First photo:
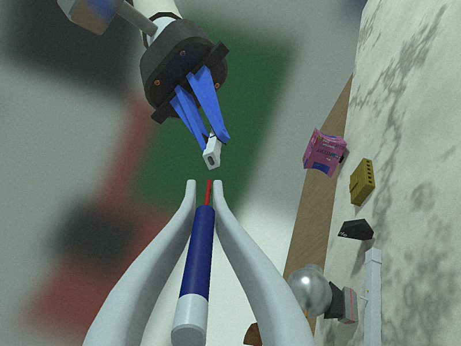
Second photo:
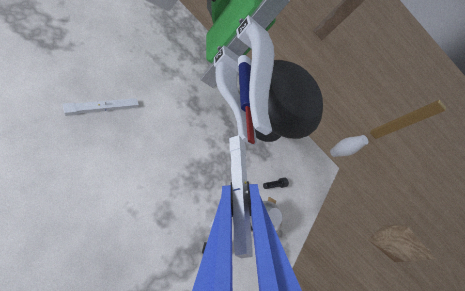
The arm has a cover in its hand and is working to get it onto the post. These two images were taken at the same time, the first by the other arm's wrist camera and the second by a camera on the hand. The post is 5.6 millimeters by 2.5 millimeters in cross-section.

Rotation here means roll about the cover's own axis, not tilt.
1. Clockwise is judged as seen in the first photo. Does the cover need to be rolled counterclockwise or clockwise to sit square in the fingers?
Counterclockwise
